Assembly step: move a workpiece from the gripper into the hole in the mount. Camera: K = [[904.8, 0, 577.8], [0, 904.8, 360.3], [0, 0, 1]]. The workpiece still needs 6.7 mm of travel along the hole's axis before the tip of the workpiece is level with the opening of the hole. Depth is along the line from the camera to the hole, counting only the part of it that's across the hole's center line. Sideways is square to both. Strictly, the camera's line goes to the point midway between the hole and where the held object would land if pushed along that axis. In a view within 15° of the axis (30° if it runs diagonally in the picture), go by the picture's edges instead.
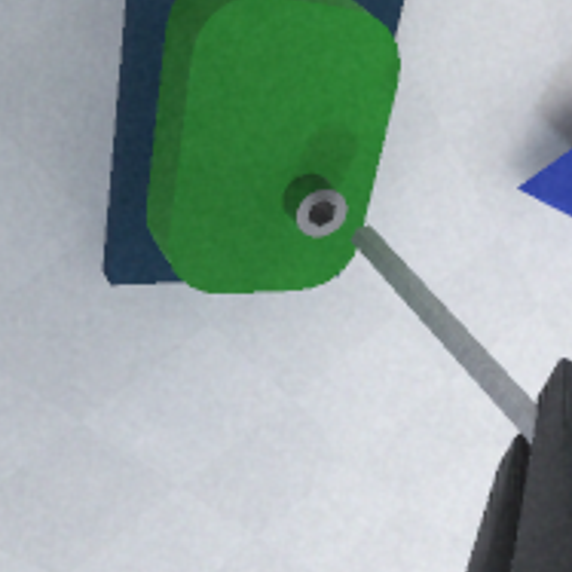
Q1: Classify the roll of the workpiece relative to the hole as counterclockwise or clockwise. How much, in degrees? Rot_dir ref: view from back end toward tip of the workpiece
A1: Unclear from this view: somewhere between 26° clockwise and 5° counterclockwise. I'd look again from closer, or from another side.
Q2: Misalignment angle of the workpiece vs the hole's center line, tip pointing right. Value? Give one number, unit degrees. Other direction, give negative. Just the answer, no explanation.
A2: 0
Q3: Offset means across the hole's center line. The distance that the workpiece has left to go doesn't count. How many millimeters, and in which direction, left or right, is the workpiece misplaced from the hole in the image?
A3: 2.3 mm, right
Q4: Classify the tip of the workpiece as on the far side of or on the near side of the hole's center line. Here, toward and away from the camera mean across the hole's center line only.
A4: Far side
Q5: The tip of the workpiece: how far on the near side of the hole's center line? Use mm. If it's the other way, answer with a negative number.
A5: -2.7
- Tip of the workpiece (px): x=363, y=236
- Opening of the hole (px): x=322, y=213
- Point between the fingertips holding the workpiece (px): x=545, y=416
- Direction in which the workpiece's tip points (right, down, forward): [-0.59, -0.58, 0.57]
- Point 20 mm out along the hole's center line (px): x=383, y=283
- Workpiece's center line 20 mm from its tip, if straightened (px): x=429, y=309
